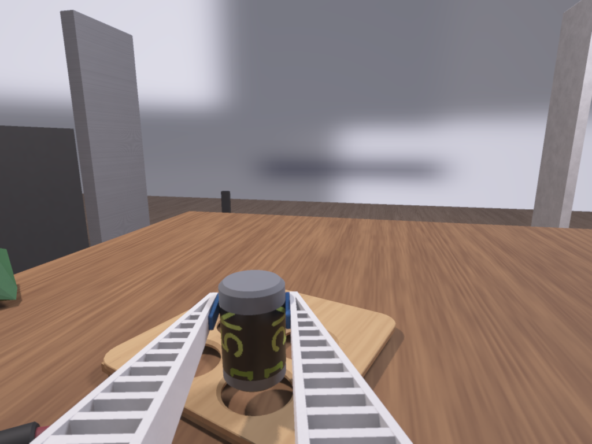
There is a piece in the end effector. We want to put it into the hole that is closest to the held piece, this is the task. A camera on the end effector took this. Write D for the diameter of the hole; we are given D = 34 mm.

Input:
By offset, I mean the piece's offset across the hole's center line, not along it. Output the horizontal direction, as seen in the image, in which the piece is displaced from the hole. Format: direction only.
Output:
left

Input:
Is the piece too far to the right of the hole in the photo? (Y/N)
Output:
N
